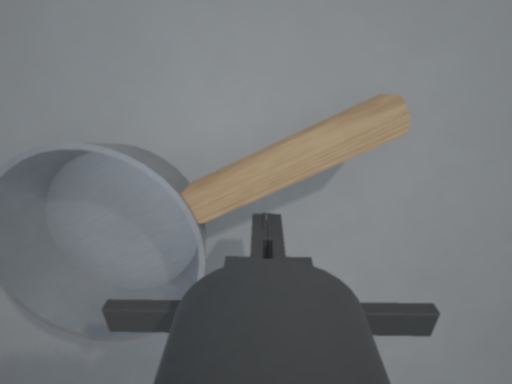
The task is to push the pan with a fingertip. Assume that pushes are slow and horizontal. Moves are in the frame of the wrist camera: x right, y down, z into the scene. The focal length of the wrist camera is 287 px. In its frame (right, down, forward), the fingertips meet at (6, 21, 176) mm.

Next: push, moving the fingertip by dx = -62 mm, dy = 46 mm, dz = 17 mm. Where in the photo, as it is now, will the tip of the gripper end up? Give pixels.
(173, 292)

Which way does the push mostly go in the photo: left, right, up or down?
left

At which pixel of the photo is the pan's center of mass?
(128, 227)

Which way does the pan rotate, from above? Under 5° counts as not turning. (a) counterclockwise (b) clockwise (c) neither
b

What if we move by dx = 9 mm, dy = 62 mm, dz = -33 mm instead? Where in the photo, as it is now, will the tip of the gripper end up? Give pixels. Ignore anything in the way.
(287, 358)

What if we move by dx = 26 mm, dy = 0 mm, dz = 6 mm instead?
(307, 225)

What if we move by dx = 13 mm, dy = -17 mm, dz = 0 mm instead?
(287, 199)

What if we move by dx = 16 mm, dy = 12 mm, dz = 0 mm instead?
(293, 245)
